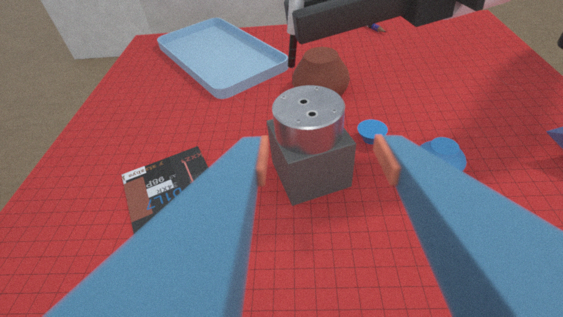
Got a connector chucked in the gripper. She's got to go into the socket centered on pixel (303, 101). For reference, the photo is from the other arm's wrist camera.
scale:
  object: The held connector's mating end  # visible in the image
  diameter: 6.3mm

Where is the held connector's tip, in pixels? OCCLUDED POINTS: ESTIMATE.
[291, 66]
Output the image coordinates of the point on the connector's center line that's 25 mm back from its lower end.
[293, 38]
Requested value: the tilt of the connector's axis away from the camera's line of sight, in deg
63
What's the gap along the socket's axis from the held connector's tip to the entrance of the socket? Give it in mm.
38 mm
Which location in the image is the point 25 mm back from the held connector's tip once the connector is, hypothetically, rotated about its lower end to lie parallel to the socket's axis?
[289, 38]
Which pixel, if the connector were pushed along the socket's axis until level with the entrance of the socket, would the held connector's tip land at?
[293, 103]
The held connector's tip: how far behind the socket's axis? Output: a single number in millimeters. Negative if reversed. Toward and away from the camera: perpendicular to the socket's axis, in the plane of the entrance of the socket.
-2
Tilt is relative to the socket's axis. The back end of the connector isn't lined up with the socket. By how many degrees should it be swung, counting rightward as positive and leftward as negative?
-8°
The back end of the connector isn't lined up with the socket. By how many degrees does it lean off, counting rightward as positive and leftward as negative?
+8°
